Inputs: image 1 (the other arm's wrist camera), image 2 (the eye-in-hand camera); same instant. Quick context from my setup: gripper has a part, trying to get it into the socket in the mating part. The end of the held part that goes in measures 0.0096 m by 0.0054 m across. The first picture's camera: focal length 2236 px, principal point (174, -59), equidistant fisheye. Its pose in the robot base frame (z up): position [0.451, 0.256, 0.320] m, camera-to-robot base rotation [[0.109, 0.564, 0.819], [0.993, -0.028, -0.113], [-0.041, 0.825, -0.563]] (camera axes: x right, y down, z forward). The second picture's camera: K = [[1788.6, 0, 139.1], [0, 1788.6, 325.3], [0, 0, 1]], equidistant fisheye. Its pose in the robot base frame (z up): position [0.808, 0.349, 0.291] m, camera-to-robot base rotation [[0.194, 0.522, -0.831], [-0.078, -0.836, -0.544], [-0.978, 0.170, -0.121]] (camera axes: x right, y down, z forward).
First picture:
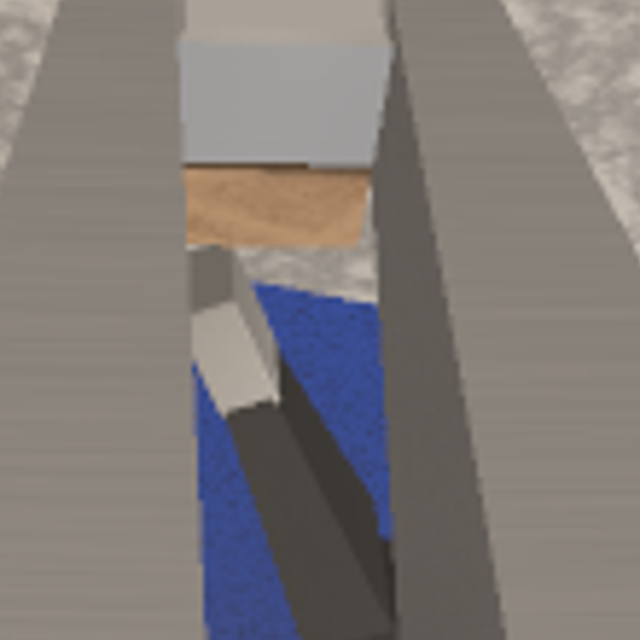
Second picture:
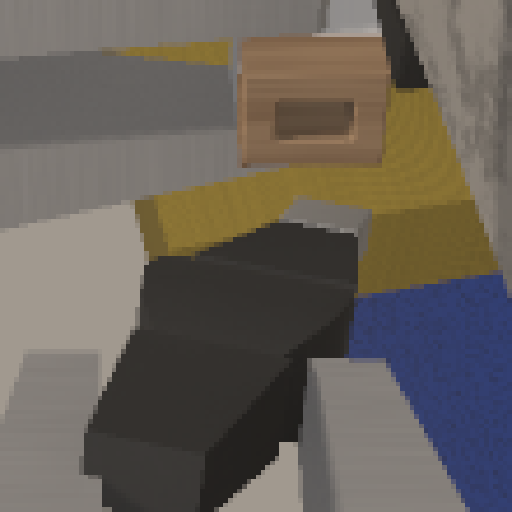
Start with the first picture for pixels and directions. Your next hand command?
Tilt the part's back end 25.0° left and 15.7° farther from the camera, pivoting on its tip. Turn it 3.3° counterclockwise, as seen from its back end. Shift the part 3.1 mm right. Then guide it straight in.
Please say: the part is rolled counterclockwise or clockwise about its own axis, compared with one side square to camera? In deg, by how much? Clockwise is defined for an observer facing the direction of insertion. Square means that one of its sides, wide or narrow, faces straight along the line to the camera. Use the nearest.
counterclockwise, 12.3°
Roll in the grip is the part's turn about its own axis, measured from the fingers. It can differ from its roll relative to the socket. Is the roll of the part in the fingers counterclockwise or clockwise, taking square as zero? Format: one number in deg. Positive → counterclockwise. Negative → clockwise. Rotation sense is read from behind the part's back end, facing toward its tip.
-3.8
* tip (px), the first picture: (202, 277)
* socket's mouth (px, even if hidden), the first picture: (254, 152)
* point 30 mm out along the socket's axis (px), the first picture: (229, 365)
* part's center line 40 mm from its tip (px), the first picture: (349, 593)
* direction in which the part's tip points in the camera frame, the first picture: [-0.35, -0.83, -0.43]
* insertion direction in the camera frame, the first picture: [0.05, -0.70, -0.71]
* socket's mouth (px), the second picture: (315, 122)
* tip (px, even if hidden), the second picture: (332, 223)
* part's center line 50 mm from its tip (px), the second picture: (244, 341)
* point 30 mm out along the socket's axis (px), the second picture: (339, 267)
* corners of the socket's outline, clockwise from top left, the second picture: (278, 103), (354, 103), (351, 140), (276, 140)
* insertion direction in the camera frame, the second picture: [-0.02, -0.66, 0.75]
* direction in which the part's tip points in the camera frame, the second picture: [0.28, -0.29, 0.92]
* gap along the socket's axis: 17.7 mm
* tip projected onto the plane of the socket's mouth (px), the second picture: (319, 140)
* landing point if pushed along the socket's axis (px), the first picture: (215, 144)
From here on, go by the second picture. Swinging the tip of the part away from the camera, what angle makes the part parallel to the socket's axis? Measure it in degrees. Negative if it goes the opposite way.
-26.8
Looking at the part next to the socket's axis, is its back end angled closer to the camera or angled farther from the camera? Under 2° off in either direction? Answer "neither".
closer
